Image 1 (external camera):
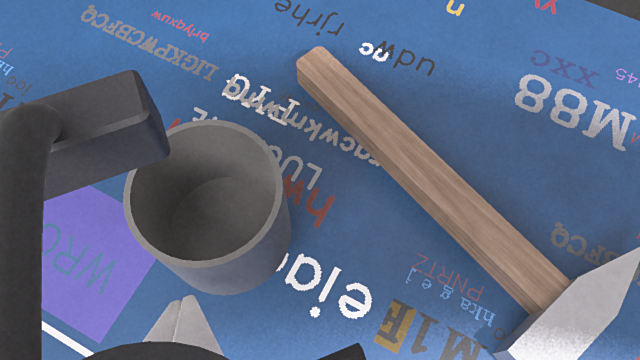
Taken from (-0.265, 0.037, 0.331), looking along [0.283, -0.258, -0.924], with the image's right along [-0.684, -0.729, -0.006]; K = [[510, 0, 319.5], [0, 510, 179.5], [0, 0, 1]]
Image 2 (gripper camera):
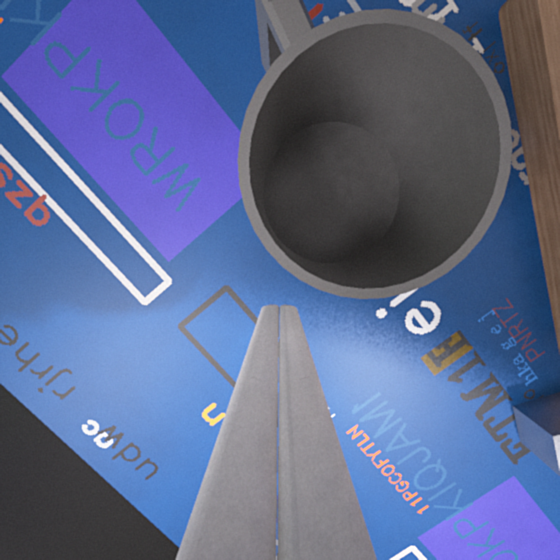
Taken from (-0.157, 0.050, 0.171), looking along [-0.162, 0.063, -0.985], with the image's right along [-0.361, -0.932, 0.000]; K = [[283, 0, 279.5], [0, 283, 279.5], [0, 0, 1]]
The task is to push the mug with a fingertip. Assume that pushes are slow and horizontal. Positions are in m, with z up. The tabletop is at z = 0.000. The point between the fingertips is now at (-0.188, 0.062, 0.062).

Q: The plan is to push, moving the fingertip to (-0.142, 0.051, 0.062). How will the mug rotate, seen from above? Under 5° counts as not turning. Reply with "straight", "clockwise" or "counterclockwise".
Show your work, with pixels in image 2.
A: The push goes from (279, 313) to (260, 192).
In image 2, it goes mostly up.
The center of mass is at (336, 176). Projected to the push's height, it's at (352, 161).
The push's line passes left of the center of mass.
Pushing up, left of the center of mass, turns it clockwise.
Answer: clockwise
